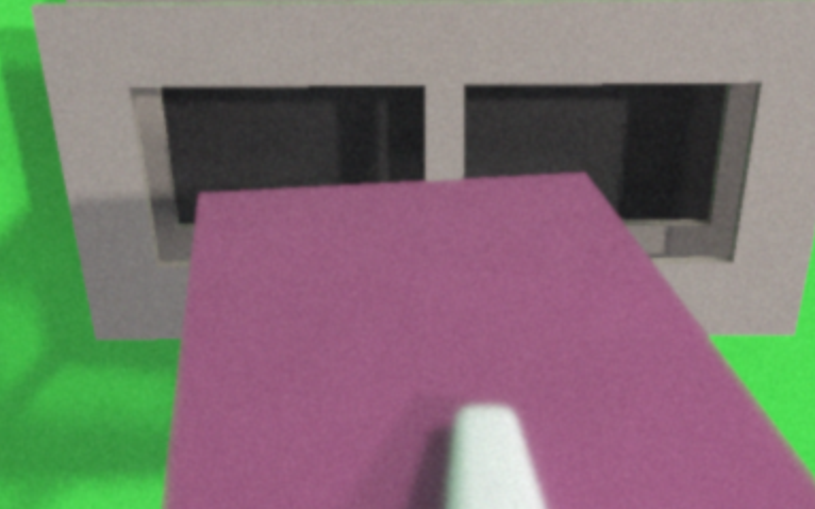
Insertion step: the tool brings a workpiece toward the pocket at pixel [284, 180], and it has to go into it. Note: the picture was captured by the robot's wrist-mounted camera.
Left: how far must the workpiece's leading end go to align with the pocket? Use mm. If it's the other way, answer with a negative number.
18.6

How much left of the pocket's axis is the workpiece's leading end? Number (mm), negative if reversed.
-18.6

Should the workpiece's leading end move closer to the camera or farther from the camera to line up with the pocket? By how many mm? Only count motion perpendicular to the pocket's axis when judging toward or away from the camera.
farther, 7.1 mm

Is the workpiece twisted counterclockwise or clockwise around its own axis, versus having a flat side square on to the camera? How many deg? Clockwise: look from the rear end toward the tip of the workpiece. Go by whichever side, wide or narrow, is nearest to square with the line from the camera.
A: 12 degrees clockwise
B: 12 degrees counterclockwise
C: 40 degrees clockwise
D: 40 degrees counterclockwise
A

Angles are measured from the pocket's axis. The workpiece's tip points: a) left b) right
a

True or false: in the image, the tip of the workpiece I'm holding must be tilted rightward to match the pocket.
True

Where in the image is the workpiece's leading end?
(398, 295)

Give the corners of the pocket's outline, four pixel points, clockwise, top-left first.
(128, 87), (425, 84), (426, 265), (156, 267)

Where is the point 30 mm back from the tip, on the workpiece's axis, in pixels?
(434, 437)

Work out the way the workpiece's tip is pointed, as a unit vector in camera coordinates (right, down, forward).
[-0.14, -0.51, 0.85]

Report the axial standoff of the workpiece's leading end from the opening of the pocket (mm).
46.4 mm

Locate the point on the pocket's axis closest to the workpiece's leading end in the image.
(239, 315)

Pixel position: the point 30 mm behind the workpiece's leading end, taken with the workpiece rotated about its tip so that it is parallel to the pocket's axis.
(390, 436)

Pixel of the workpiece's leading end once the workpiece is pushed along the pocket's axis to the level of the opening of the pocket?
(404, 163)
